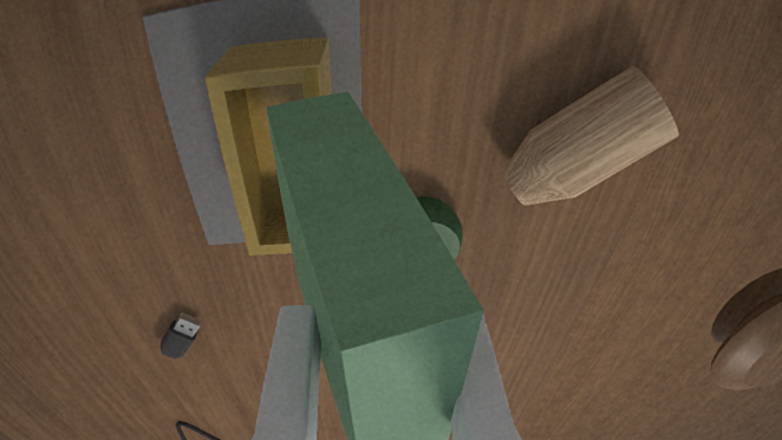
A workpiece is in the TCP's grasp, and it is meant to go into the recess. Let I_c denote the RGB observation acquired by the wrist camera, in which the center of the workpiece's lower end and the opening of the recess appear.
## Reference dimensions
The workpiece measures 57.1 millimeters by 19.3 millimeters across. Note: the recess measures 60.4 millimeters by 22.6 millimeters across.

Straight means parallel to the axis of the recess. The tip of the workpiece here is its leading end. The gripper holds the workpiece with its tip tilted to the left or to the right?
The tip is tilted to the left.
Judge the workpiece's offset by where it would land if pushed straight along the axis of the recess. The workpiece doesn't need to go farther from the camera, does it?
Yes, it does.
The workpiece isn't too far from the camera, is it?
No, it isn't.
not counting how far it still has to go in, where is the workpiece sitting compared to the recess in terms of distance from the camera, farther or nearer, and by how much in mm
nearer, 11 mm
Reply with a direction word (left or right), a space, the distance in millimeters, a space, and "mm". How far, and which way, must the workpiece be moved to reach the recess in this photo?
left 13 mm
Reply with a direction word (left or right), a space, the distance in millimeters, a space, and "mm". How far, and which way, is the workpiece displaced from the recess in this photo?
right 13 mm
